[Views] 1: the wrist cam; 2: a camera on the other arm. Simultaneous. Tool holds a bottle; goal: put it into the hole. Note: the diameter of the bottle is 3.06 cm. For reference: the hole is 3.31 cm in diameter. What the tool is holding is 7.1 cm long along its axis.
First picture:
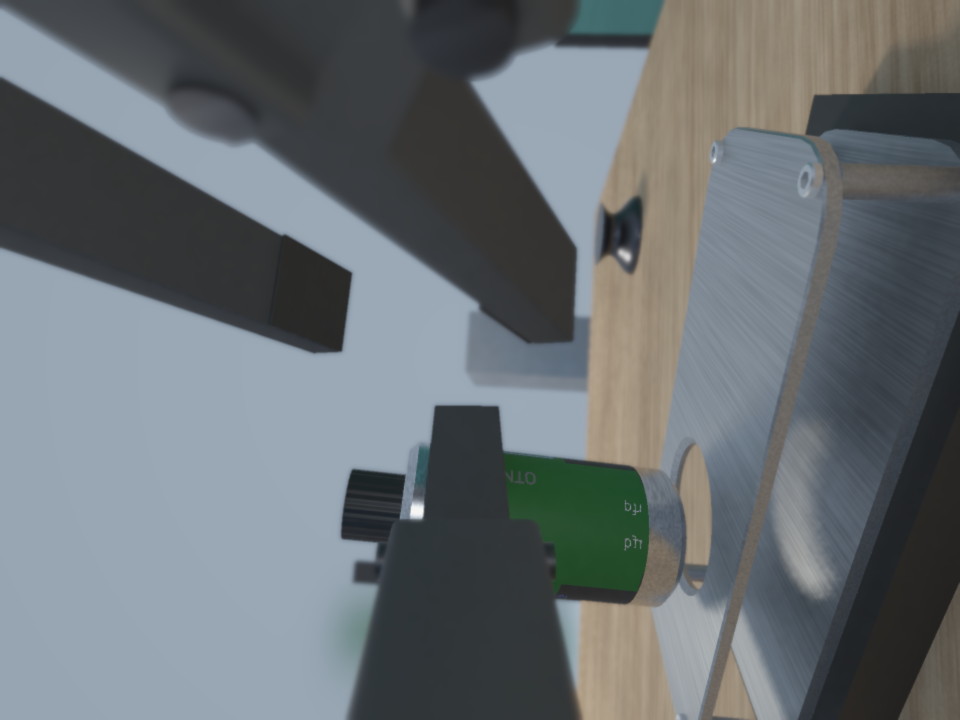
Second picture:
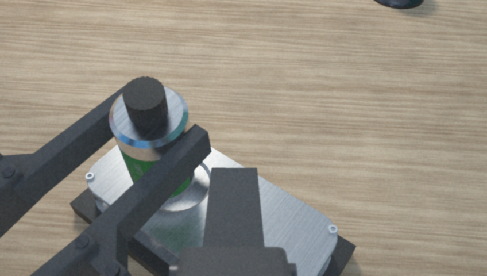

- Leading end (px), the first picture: (660, 536)
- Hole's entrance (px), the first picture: (686, 513)
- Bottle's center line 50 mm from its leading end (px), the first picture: (444, 513)
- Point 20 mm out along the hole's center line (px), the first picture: (600, 507)
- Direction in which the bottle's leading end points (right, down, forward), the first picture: [0.99, 0.13, 0.09]
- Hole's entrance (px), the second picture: (177, 181)
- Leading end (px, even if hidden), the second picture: (164, 178)
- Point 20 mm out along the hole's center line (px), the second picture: (173, 158)
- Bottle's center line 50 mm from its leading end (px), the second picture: (151, 124)
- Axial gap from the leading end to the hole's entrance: 6.5 mm
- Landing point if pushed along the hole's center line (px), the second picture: (166, 185)
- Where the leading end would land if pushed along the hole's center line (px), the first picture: (689, 538)
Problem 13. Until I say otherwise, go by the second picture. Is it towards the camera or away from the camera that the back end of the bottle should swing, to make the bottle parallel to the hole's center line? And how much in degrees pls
Away, 10°
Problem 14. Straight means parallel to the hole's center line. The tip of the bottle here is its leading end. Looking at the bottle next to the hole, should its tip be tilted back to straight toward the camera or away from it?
Its tip should be tilted back toward the camera.
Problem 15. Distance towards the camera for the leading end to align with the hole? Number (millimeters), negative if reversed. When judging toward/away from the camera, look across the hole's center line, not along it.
-0.7
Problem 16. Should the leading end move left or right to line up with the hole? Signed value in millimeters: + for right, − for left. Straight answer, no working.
5.9
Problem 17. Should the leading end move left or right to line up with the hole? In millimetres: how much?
Right, 5.9 mm
